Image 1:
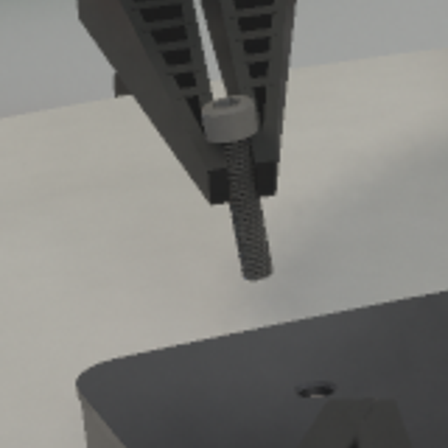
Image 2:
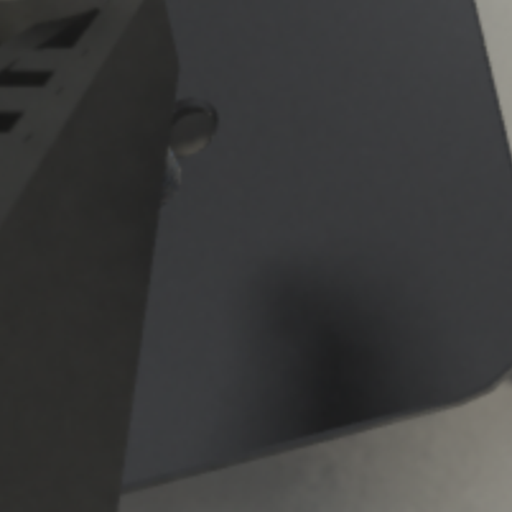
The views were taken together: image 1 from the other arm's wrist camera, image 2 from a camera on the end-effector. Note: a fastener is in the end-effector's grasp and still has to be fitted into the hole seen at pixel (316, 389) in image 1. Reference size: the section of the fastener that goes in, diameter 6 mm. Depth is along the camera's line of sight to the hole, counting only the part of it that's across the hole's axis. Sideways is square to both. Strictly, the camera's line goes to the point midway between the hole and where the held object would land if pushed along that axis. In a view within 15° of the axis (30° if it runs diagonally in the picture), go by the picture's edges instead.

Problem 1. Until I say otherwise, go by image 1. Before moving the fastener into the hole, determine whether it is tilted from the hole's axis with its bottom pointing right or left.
Right
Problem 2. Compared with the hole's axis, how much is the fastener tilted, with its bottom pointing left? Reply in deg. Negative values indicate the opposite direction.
-6
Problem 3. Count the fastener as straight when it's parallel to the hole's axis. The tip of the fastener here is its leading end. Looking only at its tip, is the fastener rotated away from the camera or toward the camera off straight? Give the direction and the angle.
Away from the camera, 7°
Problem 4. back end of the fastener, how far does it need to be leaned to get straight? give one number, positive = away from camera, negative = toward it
+7°
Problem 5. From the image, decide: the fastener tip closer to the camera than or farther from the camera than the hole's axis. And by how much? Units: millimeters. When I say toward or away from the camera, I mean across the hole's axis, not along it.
Farther, 13.8 mm
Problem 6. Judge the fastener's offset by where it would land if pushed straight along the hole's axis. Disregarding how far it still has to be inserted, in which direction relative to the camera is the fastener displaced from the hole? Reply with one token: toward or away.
away
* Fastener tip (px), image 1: (258, 274)
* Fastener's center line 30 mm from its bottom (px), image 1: (229, 119)
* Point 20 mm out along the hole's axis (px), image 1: (308, 281)
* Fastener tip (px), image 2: (150, 184)
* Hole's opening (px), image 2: (185, 127)
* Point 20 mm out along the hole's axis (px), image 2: (107, 40)
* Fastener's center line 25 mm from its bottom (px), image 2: (55, 17)
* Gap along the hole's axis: 18.0 mm
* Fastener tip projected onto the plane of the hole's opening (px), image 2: (219, 247)
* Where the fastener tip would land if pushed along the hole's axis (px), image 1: (265, 366)
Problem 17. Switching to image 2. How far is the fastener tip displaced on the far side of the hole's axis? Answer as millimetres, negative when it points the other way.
-15.2
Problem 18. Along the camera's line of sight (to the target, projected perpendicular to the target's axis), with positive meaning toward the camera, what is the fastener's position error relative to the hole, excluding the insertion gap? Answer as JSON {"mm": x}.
{"mm": 15.2}
